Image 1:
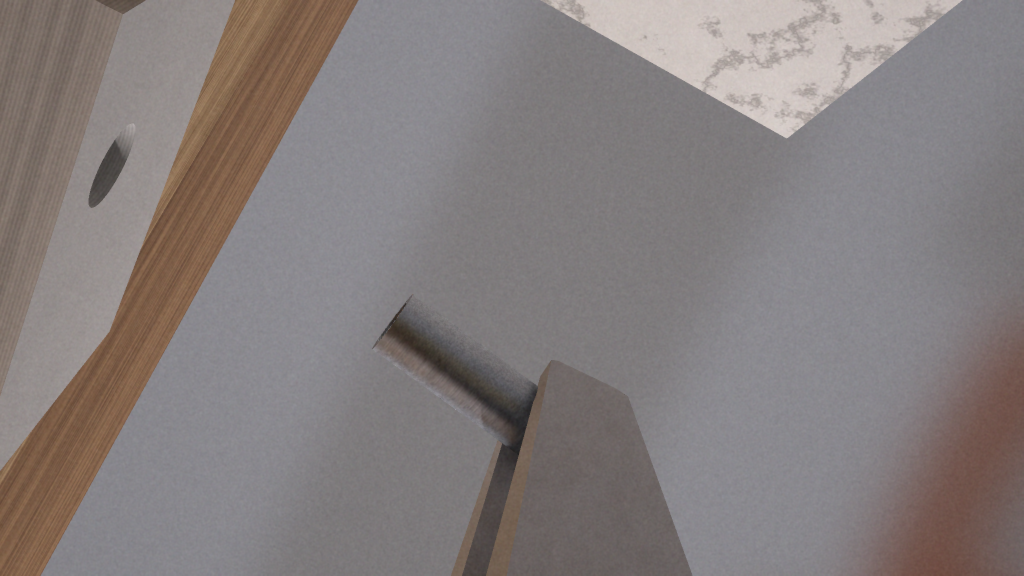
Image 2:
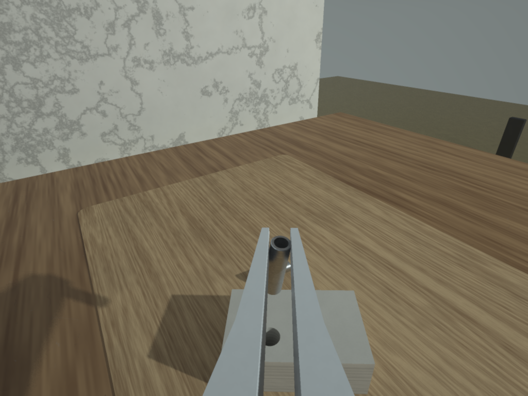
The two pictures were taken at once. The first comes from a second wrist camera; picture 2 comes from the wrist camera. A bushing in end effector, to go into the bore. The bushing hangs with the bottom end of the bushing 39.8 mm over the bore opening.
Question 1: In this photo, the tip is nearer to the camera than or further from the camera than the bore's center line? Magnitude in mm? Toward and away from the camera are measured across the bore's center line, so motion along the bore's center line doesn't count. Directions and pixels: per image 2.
1.9 mm nearer
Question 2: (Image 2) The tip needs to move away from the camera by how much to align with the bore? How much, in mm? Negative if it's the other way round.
1.9
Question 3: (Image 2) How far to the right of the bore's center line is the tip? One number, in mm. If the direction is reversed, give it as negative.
1.9
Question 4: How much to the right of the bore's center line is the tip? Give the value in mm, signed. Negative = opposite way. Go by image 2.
1.9
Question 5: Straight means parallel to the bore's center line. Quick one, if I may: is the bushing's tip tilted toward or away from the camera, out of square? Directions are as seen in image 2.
Away
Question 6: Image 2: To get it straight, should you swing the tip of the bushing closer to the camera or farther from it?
closer
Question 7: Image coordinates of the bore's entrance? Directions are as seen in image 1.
(112, 165)
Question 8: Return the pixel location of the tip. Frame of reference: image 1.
(392, 321)
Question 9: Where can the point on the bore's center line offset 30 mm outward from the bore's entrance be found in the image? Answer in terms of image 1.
(333, 271)
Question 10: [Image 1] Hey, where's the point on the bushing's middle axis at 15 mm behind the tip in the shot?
(483, 387)
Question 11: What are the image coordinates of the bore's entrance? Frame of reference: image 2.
(269, 336)
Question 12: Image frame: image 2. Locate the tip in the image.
(272, 286)
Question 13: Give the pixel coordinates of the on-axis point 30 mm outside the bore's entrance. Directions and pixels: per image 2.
(268, 298)
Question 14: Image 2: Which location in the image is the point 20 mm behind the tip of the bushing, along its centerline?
(277, 259)
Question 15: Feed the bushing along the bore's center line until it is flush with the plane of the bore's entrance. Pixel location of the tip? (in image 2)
(273, 339)
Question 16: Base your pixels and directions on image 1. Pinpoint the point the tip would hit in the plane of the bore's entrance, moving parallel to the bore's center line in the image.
(102, 184)
